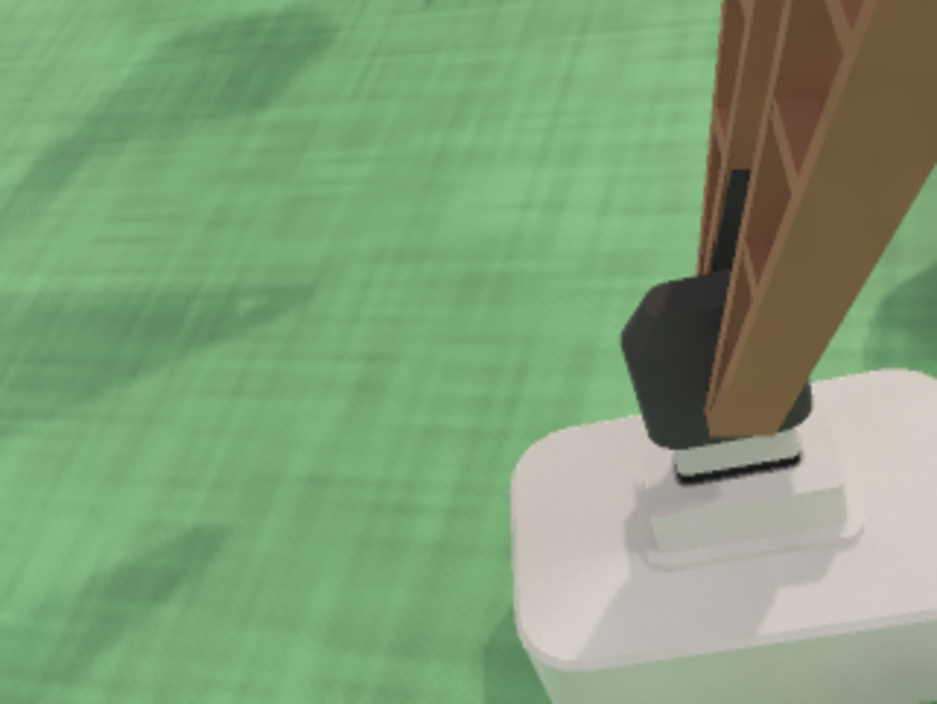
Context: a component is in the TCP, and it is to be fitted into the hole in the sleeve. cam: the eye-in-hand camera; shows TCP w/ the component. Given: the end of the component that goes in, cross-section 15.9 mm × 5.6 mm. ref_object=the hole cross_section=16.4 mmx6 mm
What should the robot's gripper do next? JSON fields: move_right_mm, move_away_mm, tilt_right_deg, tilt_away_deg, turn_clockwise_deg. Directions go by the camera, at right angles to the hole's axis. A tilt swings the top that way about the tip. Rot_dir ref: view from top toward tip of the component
{"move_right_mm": -0.1, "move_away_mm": 0.0, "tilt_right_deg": 0, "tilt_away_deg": 0, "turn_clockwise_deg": 0}
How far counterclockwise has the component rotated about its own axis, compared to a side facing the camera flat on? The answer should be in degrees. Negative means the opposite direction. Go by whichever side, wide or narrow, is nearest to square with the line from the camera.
-1.8
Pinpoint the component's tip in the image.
[736, 450]
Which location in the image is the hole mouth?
[737, 457]
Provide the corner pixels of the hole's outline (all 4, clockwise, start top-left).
[673, 450], [795, 428], [803, 464], [679, 485]
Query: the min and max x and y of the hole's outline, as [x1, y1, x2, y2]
[673, 428, 803, 485]
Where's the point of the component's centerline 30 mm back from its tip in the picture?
[701, 297]
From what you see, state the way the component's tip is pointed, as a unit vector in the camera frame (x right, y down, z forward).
[0.29, 0.65, 0.71]
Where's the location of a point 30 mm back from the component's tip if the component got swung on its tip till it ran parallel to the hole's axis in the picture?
[701, 297]
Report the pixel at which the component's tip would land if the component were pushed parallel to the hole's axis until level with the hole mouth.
[738, 457]
